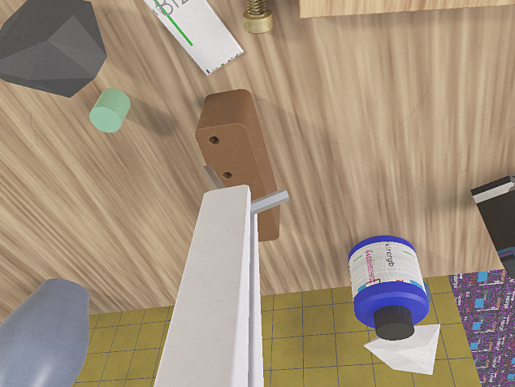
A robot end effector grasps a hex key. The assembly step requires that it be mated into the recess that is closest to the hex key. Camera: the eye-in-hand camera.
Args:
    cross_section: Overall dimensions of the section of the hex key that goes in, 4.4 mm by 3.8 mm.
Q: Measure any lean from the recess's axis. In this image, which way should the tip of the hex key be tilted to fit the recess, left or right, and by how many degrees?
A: Right, 14 degrees
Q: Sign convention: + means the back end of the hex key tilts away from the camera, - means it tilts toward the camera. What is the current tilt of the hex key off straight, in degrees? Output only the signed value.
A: -29
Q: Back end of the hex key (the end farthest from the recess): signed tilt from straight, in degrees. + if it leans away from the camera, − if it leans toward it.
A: -29°
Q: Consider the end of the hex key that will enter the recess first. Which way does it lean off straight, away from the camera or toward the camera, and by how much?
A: Away from the camera, 29°
